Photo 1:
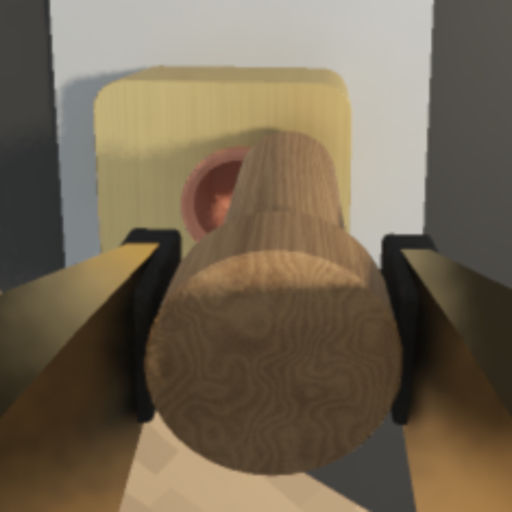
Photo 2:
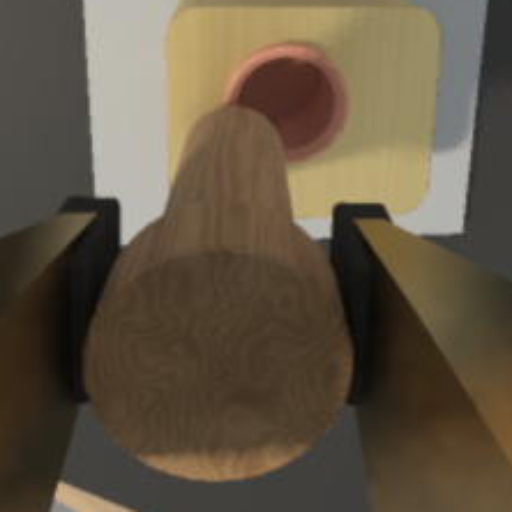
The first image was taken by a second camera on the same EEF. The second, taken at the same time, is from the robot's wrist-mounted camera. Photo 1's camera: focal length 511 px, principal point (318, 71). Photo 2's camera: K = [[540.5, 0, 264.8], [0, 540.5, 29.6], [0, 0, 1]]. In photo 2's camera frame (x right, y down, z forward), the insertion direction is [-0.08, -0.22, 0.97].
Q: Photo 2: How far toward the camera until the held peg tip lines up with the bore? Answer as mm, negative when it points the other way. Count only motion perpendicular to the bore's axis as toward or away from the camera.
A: +8
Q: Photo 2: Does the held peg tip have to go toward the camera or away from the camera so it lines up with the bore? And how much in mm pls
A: 8 mm toward
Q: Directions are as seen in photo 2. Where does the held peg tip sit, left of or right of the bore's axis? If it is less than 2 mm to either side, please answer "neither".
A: Left
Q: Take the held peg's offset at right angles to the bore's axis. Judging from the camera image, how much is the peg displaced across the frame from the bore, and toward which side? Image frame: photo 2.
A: 15 mm toward the left
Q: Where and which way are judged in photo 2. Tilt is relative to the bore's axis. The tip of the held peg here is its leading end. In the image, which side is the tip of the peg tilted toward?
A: Right
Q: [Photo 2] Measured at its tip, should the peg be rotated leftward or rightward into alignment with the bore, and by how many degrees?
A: Leftward, 2°
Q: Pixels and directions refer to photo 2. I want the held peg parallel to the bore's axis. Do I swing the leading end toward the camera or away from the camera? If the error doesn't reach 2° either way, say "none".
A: Toward
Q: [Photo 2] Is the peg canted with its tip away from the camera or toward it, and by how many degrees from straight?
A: Tip away from the camera, 3°
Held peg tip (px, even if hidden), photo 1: (288, 173)
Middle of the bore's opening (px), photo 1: (238, 207)
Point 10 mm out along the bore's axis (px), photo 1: (231, 224)
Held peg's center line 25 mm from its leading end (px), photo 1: (285, 218)
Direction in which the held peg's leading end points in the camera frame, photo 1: [-0.03, -0.18, 0.98]
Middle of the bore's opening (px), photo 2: (287, 107)
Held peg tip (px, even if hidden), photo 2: (233, 150)
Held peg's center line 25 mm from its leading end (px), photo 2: (229, 200)
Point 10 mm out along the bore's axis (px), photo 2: (292, 123)
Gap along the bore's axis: 2 mm
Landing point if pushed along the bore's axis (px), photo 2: (233, 147)
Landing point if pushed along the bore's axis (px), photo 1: (288, 171)
